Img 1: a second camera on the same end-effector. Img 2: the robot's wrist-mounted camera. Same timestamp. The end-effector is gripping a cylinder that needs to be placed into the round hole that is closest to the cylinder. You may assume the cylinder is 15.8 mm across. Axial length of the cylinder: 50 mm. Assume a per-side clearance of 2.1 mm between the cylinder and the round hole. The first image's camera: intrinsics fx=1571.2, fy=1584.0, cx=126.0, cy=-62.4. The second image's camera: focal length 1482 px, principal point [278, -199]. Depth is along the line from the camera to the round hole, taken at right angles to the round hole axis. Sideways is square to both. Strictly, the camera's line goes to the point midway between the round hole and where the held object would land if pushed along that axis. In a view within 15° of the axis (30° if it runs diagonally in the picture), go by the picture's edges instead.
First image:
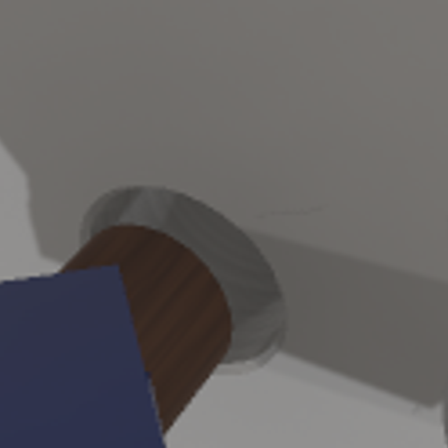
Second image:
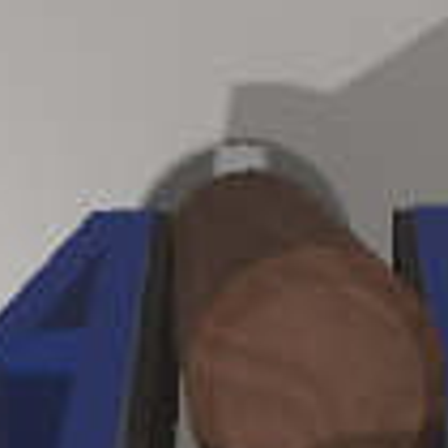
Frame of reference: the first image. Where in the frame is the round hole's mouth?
[180, 282]

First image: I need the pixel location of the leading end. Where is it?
[162, 291]

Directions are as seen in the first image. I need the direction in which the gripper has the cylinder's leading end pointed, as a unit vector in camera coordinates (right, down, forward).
[0.50, -0.37, 0.78]

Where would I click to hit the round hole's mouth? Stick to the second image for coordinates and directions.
[240, 256]

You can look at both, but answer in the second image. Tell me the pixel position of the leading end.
[248, 256]

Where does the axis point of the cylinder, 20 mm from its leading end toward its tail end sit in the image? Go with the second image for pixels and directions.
[270, 297]

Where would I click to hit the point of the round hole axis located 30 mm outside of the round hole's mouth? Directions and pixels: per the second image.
[229, 321]

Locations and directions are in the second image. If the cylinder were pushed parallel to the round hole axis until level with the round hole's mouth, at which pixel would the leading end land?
[249, 251]

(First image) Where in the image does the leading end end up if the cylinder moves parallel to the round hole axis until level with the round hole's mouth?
[174, 274]

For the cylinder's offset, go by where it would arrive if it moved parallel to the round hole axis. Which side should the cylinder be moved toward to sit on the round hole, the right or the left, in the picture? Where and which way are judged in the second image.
left

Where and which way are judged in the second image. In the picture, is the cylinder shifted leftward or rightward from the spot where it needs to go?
It's shifted rightward.

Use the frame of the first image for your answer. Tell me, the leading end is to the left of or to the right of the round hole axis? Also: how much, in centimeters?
left, 0.08 cm

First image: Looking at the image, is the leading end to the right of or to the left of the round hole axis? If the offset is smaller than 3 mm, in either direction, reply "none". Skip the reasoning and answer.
none
